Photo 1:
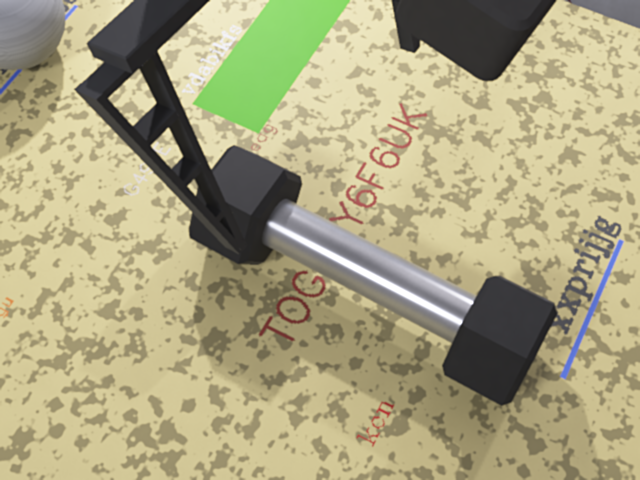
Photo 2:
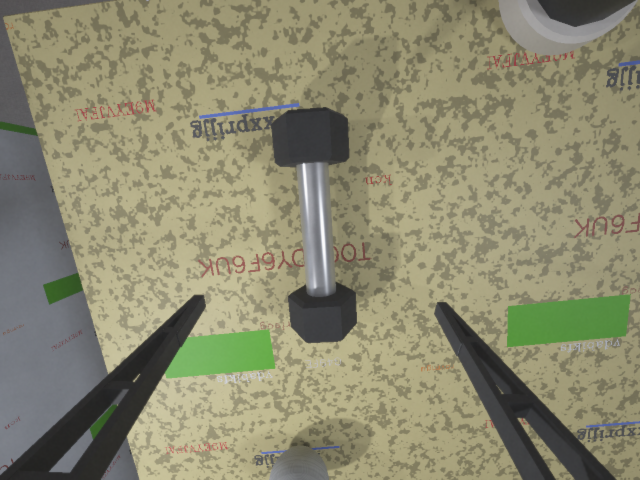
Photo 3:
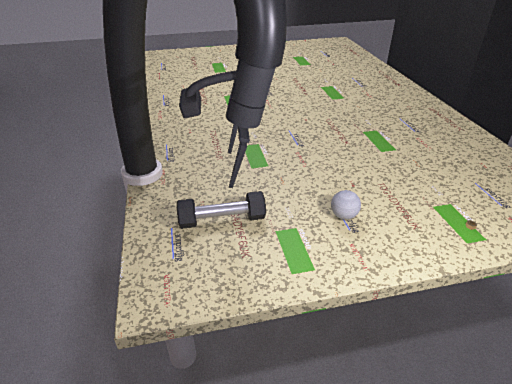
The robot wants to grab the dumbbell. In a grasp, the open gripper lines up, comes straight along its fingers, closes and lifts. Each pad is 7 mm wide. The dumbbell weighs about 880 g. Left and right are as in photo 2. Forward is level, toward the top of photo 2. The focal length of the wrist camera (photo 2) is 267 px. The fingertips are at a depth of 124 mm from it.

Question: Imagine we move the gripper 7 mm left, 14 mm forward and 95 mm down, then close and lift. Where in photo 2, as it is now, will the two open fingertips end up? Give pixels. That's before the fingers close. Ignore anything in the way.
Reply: (246, 235) and (379, 239)

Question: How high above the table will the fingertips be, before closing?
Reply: 19 mm

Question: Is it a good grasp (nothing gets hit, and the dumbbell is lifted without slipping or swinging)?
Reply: Yes
